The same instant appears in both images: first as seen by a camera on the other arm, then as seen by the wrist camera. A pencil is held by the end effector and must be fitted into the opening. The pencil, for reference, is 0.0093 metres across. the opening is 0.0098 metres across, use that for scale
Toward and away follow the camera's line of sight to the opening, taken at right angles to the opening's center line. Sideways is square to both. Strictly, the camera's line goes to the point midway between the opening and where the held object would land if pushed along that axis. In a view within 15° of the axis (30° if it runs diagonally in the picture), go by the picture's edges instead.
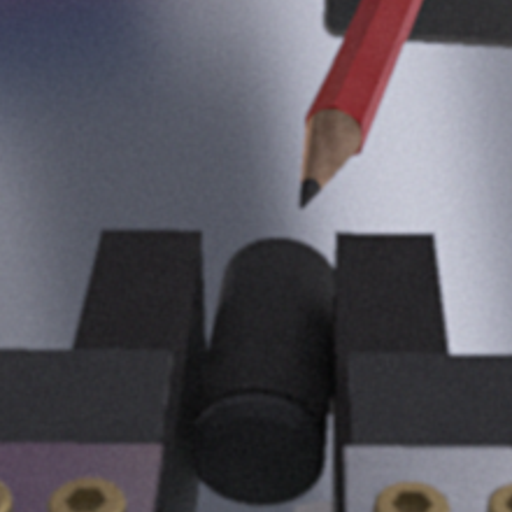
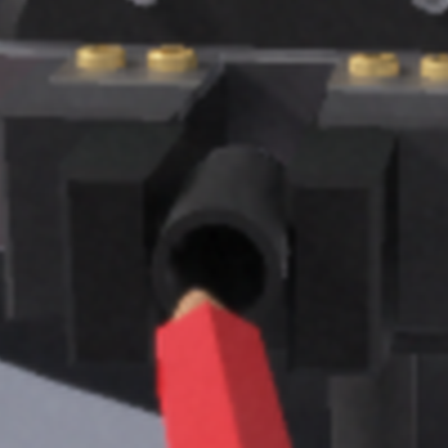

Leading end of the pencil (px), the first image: [302, 205]
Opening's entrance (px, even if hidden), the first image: [280, 287]
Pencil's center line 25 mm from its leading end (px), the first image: [340, 118]
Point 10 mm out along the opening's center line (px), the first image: [287, 238]
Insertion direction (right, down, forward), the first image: [-0.05, 0.58, -0.82]
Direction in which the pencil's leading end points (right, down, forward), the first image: [-0.20, 0.56, -0.80]
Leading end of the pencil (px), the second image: [194, 291]
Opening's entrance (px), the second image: [216, 273]
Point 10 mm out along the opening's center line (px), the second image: [206, 301]
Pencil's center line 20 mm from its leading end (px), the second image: [208, 359]
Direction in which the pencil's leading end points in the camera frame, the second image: [-0.13, -0.44, 0.89]
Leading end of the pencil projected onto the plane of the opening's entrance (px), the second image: [222, 217]
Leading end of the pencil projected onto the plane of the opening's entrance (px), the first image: [286, 328]
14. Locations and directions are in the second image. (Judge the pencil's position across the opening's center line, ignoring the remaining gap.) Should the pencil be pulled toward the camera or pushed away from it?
pushed
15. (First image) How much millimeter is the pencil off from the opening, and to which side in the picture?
1.3 mm to the right
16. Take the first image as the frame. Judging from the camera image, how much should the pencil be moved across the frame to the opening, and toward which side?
1.3 mm toward the left
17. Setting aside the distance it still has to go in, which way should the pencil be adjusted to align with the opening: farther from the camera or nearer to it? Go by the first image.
Nearer
